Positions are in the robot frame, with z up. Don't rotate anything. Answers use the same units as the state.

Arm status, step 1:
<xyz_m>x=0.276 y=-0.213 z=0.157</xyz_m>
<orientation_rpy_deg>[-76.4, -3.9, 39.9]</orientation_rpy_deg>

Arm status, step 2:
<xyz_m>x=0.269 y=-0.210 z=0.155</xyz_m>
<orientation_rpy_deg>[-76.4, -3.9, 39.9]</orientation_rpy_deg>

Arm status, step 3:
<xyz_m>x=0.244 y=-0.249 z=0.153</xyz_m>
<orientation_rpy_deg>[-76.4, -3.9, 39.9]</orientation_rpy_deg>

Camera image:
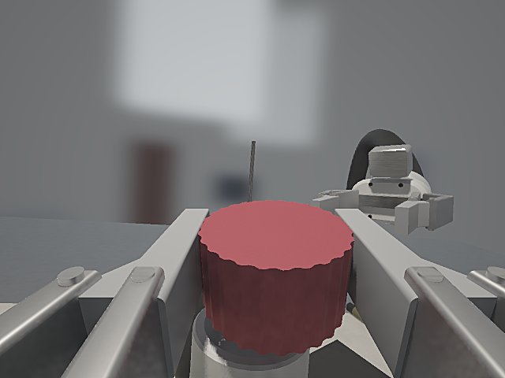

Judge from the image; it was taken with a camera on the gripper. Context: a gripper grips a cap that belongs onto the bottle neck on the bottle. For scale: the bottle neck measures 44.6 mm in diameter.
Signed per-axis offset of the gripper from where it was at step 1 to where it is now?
x=-0.032 y=-0.036 z=-0.004
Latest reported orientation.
[-76.4, -3.9, 39.9]
